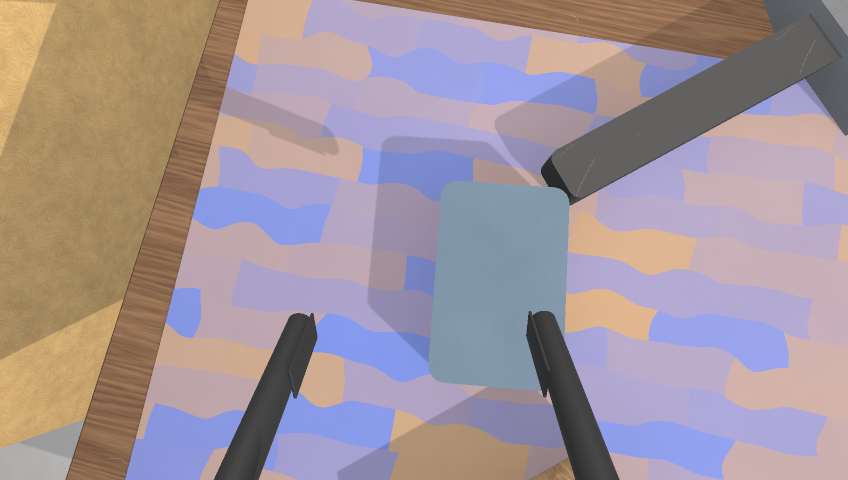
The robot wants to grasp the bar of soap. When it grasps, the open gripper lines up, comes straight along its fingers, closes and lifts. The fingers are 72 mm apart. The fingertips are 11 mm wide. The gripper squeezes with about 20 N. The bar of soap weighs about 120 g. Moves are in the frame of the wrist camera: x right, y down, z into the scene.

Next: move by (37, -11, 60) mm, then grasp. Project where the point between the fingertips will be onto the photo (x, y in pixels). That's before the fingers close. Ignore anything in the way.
(498, 276)

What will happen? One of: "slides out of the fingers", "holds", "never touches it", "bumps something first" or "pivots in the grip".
holds

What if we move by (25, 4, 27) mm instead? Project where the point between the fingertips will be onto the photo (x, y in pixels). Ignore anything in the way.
(483, 322)

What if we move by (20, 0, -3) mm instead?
(480, 325)

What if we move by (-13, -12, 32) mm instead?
(390, 280)

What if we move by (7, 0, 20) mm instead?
(439, 314)
